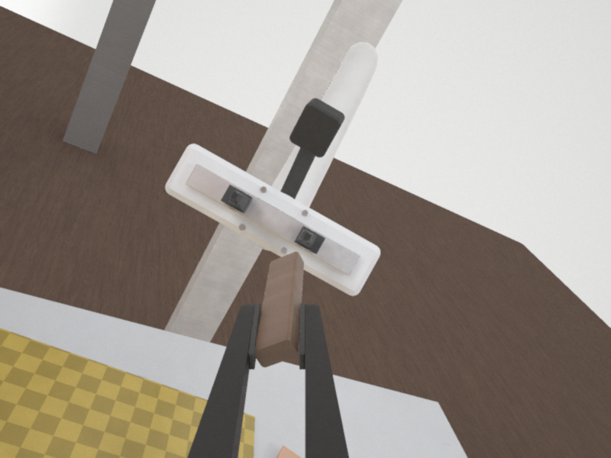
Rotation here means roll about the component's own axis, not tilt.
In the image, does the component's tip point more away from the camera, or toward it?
away
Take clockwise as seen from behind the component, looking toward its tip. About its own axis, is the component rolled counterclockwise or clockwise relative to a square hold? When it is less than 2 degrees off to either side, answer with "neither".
counterclockwise
